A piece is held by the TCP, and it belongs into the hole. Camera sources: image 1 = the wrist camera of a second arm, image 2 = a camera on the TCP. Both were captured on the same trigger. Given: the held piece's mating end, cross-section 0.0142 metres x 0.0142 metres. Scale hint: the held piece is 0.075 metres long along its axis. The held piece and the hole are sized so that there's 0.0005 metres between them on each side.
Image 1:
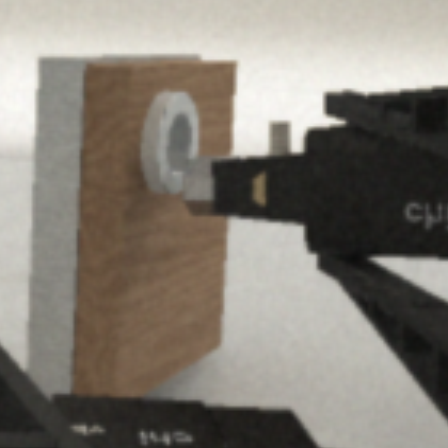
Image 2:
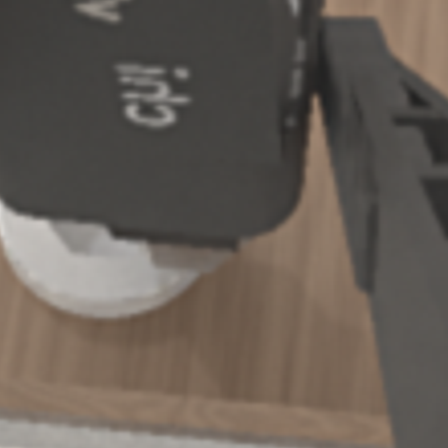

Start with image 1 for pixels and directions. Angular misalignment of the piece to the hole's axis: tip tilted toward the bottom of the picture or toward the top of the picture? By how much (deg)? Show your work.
Tip at (193, 185)
50 mm back along its center line: (414, 187)
If it were straight, that would be at (413, 210)
The difference has a component of 22.3 px toward the top of the picture
At about 4.58 px/mm, that's 22.3 / 4.58 = 4.9 mm
Its rear end leans asin(4.9 / 50) = 6° that way, so its tip points toward the bottom of the picture
Answer: Down, 6°
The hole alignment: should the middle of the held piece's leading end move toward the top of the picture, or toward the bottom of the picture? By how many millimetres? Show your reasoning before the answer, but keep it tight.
Tip at (193, 185), hole at (179, 143)
Gap along the axis ≈ 5.6 mm
Pushed straight in, it lands at (171, 183)
Its miss has a component of 40.4 px toward the bottom of the picture
Scale that way ≈ 4.0 px/mm
Offset = 40.4 / 4.0 = 10.1 mm
Answer: Up, 10.1 mm
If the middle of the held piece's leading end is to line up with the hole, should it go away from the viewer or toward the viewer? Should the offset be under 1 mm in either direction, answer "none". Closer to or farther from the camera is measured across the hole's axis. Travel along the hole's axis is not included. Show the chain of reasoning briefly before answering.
Image 1: tip at (193, 185), hole at (179, 143)
Image 2: tip at (191, 211), hole at (109, 194)
Let g be the gap along the axis, d the offset away from image 1's camera, and s the offset downward in image 1
s ≈ 10.1 mm
In image 1 it looks 4.3 mm out along the axis: 0.93 g + 0.38 d - 0.01 s = 4.3
In image 2 it looks -2.8 mm out along the axis: 0.41 g + 0.86 d - 0.32 s = -2.8
Solving: g = 5.6 mm, d = -2.2 mm
Answer: Away
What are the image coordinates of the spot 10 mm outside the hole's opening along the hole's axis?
(218, 146)
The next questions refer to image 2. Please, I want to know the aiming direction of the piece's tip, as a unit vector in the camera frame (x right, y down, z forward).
[0.03, 0.55, 0.83]
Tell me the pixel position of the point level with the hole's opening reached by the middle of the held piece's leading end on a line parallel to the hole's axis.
(191, 231)
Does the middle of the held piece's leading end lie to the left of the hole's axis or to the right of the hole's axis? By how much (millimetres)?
Right, 9.1 mm
